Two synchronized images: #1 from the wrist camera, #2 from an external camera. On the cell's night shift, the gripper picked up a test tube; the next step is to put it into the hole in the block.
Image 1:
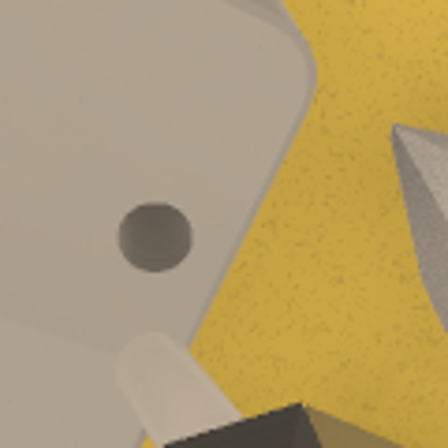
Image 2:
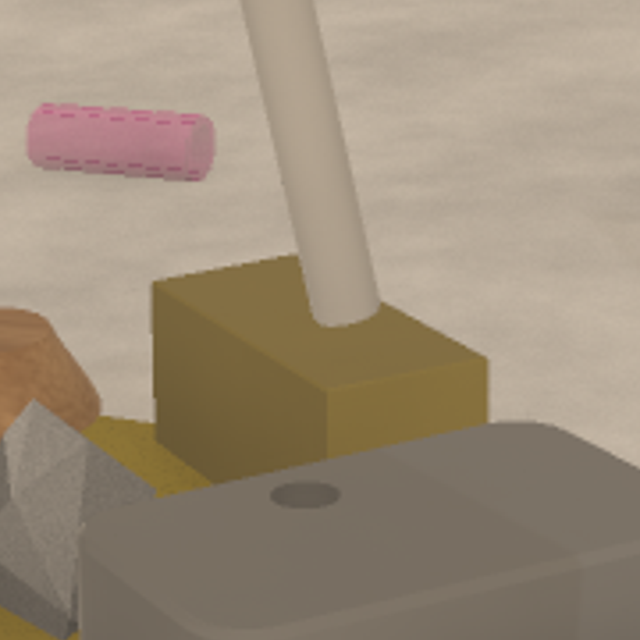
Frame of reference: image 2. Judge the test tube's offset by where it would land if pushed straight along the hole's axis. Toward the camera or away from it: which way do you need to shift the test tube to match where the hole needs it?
Toward
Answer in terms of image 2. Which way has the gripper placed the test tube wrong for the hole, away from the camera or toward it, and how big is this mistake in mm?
Away from the camera, 6.5 mm.
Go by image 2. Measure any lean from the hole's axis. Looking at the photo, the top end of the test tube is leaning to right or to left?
left
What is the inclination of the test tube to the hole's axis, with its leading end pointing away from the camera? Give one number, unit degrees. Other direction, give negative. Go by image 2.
-2
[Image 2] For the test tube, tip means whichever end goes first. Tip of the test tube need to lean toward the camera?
No
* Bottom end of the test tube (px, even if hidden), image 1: (151, 367)
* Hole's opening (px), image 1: (155, 237)
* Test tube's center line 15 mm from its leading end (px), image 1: (175, 400)
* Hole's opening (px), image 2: (305, 495)
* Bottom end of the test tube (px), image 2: (347, 315)
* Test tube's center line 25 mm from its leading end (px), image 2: (316, 178)
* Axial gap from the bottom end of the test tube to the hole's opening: 0.0310 m
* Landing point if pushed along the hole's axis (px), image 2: (347, 480)
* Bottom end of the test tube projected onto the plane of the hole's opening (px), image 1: (142, 291)
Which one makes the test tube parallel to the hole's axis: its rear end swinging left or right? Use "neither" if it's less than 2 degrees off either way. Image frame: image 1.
Left
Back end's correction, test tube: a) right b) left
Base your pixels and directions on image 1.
b
